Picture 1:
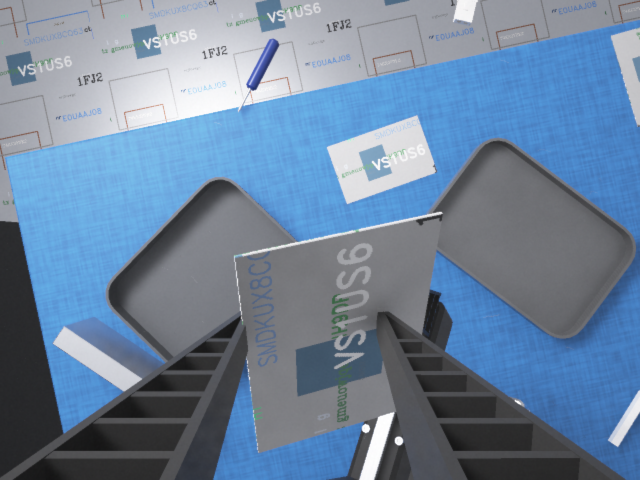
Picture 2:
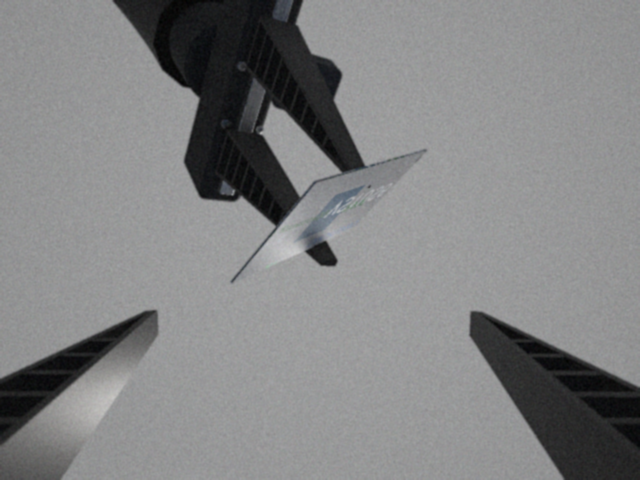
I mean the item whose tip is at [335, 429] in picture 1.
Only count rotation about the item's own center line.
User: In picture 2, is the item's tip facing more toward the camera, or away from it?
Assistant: Toward
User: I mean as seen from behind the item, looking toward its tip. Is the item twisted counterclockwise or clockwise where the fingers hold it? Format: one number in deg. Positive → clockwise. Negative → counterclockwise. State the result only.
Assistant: -18.2
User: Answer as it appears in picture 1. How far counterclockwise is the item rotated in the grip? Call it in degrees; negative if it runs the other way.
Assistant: 18.2
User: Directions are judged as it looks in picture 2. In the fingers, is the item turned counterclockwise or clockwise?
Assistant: Clockwise
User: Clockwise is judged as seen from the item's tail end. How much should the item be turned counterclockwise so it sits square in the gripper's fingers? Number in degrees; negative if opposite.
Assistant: -18.2
